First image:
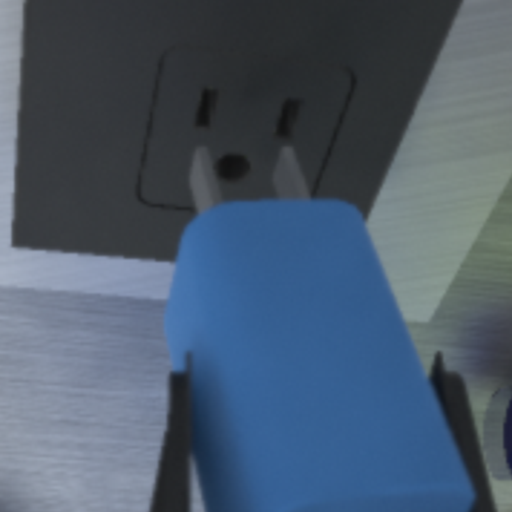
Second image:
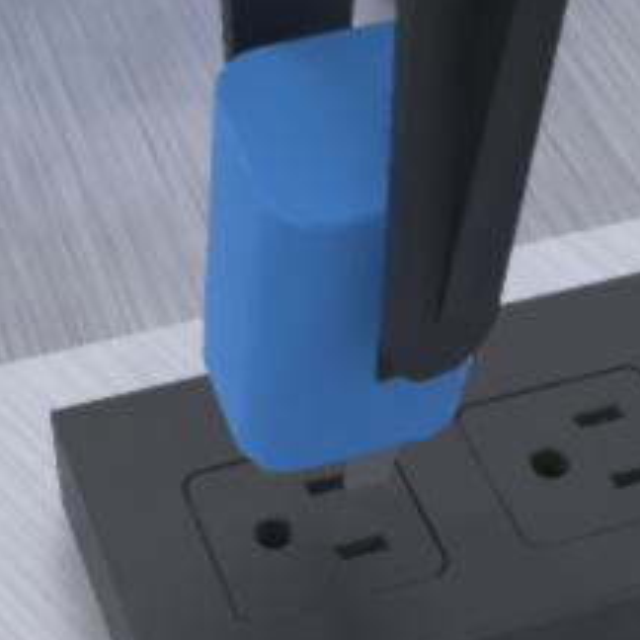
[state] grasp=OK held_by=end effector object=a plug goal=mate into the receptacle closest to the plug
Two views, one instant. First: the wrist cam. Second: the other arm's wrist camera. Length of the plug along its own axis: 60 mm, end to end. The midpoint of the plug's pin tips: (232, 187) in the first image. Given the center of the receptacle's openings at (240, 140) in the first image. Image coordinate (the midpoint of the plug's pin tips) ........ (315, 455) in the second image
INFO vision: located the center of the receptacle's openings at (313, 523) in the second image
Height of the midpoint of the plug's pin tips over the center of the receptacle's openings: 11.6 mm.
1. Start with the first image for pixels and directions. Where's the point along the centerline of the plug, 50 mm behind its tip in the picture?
(322, 480)
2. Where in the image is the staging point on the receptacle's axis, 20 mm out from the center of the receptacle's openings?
(250, 231)
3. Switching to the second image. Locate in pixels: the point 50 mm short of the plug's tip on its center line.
(360, 187)
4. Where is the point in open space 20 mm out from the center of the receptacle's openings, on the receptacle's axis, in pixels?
(320, 423)
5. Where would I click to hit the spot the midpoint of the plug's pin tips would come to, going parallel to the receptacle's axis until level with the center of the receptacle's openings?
(311, 511)
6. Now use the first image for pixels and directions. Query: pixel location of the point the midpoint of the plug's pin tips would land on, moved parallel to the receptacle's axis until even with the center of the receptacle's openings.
(227, 136)
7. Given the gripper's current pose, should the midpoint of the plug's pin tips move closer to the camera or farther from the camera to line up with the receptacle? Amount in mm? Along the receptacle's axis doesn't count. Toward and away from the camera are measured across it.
farther, 1 mm
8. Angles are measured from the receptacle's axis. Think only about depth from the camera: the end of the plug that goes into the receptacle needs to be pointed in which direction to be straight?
Away from the camera
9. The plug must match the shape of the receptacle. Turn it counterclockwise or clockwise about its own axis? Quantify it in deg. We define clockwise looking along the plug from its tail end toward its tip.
clockwise, 1 degree
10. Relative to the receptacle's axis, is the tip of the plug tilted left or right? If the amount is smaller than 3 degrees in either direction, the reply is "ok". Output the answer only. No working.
left
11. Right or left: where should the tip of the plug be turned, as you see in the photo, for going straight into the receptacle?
right
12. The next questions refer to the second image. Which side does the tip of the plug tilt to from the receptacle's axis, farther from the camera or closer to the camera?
farther
